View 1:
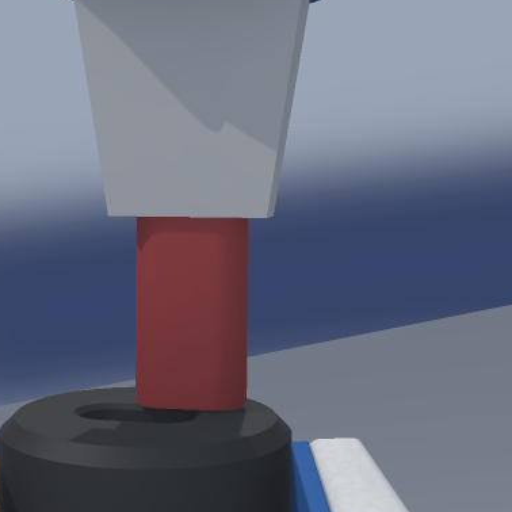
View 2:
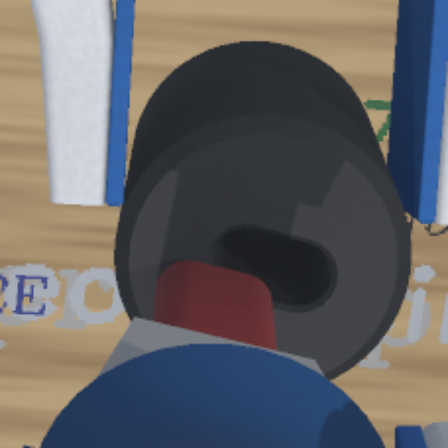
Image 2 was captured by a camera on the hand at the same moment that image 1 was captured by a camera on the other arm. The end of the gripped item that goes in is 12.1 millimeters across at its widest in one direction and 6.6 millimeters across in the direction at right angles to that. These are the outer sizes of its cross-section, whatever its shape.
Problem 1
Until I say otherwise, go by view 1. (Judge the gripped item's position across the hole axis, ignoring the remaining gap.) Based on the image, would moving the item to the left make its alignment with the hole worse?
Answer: No
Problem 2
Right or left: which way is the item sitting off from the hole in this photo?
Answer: right
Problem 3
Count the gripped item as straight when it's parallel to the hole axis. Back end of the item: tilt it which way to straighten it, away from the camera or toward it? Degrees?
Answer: Toward the camera, 2°
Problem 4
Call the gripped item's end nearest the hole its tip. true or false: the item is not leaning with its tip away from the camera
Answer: true
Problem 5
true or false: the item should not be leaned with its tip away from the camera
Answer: false
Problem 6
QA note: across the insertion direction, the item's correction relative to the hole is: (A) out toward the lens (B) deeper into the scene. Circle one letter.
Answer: A
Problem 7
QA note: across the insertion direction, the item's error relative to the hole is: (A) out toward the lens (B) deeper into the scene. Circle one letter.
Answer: B
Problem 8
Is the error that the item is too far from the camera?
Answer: Yes
